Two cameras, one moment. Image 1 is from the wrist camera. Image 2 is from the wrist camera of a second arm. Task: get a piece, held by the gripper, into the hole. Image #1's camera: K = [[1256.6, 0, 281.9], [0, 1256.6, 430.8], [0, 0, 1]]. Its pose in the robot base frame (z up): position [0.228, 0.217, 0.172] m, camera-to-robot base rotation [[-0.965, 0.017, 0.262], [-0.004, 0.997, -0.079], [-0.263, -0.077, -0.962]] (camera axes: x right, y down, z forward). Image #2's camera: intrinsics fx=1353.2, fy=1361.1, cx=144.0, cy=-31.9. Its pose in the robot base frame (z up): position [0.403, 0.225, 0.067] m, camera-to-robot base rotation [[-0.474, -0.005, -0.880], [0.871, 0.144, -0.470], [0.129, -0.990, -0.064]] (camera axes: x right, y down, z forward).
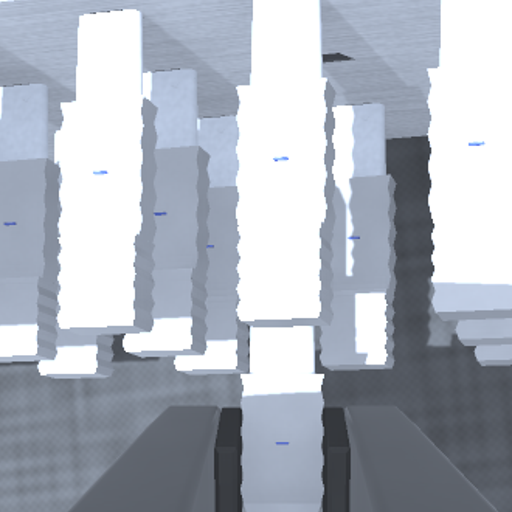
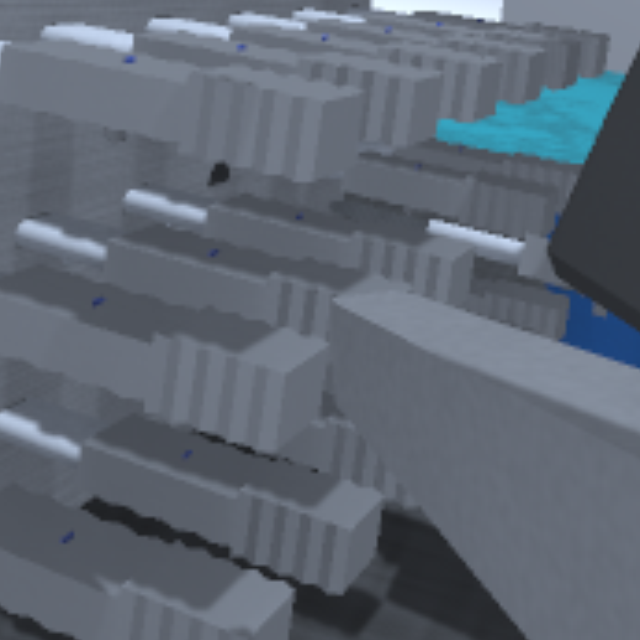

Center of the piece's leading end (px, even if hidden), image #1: (282, 193)
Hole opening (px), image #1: (326, 58)
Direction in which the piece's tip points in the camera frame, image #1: [0.00, -1.00, 0.06]
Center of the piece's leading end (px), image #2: (332, 205)
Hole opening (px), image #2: (219, 173)
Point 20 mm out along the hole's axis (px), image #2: (384, 212)
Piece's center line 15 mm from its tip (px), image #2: (469, 241)
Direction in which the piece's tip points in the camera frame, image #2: [-0.87, -0.16, 0.47]
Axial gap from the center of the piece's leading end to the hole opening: 16 mm
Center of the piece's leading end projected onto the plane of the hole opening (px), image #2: (201, 173)
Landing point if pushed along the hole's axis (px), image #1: (282, 60)
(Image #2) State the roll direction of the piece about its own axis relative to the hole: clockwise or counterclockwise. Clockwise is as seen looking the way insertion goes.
Clockwise
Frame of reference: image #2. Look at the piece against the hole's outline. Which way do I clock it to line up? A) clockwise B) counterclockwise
B
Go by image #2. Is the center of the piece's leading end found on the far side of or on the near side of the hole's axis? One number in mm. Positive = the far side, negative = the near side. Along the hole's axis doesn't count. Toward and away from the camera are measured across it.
-5
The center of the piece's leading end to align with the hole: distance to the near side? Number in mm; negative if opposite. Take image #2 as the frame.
-5
